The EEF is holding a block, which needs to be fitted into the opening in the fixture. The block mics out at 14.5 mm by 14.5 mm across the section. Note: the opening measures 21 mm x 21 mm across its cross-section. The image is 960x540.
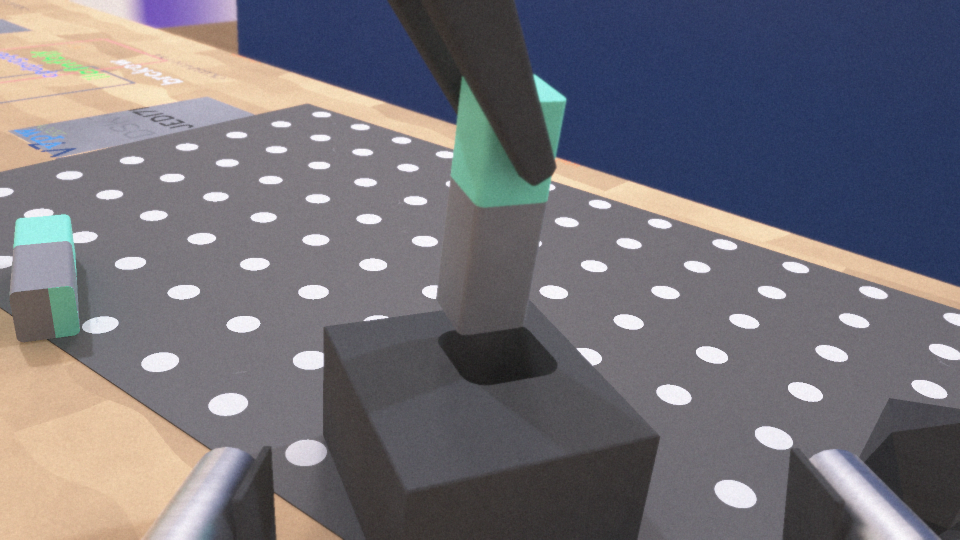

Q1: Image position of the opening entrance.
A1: [497, 352]

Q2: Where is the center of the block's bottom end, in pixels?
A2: [479, 310]

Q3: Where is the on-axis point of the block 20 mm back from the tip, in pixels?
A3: [492, 223]

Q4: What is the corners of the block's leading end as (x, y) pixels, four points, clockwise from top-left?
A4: [433, 295], [497, 287], [527, 326], [459, 336]

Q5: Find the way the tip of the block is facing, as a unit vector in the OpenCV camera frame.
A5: [-0.12, 0.86, 0.50]

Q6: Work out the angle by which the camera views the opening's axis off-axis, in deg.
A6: 58.1

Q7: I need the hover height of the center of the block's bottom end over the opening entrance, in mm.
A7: 8.7

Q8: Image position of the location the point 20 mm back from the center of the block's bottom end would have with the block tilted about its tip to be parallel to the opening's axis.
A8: [488, 219]

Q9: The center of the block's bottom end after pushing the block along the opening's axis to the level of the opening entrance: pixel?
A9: [476, 347]

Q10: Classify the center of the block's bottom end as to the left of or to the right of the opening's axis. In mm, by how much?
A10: 4.4 mm left

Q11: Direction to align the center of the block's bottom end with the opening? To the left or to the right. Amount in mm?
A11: 4.4 mm right

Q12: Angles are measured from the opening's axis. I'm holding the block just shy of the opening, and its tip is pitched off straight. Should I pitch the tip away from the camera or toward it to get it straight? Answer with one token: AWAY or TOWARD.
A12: TOWARD

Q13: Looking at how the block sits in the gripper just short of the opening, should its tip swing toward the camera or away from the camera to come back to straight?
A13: Its tip should swing 4.4° toward the camera.

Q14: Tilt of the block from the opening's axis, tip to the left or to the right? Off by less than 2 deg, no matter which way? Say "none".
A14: left

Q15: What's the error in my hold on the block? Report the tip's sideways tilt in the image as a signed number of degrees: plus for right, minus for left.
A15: -2.6°

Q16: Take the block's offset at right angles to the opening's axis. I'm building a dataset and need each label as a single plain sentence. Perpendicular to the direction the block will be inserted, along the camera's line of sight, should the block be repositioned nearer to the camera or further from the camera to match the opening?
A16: It should be repositioned nearer to the camera.

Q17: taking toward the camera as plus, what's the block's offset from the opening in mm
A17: -0.9 mm

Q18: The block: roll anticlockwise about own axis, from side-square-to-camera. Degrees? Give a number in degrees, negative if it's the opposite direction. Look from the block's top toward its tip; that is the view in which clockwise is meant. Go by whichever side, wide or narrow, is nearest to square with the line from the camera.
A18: 28.0
